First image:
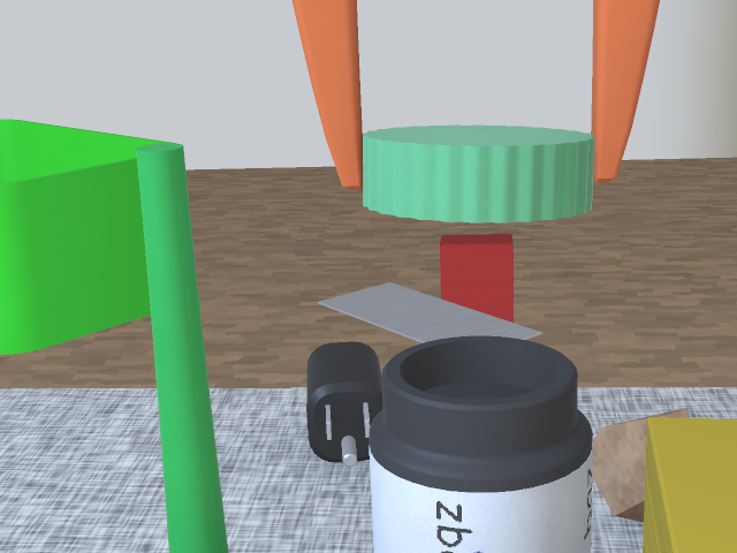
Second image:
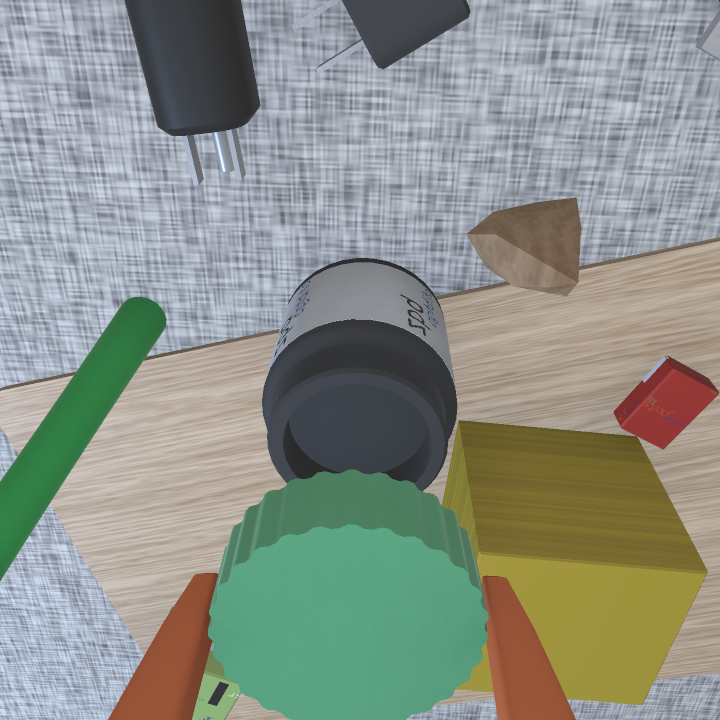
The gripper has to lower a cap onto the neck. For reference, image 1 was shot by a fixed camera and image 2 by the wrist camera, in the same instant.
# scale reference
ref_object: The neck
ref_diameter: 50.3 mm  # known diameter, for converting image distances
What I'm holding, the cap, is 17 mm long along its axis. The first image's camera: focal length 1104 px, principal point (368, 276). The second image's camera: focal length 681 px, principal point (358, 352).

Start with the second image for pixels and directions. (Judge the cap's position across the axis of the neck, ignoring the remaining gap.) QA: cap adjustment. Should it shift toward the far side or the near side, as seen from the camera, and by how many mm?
Near side, 1.3 mm
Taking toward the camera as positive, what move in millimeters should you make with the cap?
1.3 mm
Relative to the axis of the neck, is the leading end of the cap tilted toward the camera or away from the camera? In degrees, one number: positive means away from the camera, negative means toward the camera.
5
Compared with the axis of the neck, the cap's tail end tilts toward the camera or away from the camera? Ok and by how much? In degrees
toward, 5°
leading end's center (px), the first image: (476, 203)
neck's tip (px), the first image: (478, 367)
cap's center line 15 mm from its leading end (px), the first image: (477, 142)
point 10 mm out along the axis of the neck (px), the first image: (478, 331)
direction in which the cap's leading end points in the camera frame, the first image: [0.00, 0.98, 0.22]
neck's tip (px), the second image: (357, 446)
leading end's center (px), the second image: (349, 573)
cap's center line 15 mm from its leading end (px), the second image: (348, 627)
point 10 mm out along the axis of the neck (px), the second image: (355, 470)
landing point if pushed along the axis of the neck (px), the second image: (356, 450)
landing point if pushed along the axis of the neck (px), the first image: (478, 369)
